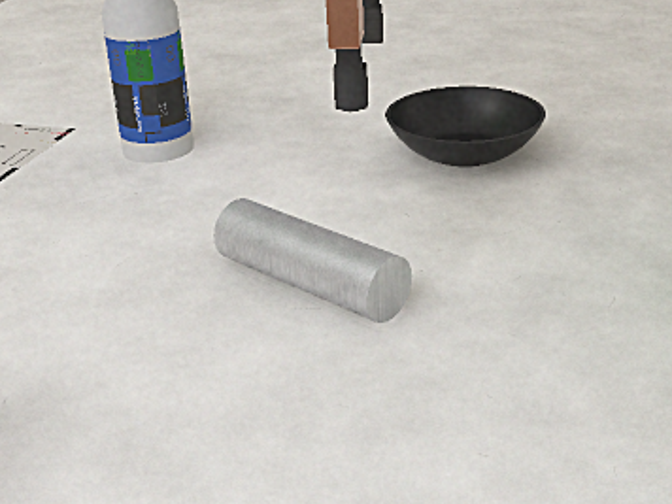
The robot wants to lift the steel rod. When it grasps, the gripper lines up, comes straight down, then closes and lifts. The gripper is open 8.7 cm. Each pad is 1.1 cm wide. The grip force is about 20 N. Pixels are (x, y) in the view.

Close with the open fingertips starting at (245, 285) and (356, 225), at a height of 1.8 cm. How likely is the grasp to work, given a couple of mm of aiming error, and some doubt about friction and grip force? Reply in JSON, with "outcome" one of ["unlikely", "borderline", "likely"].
{"outcome": "borderline"}
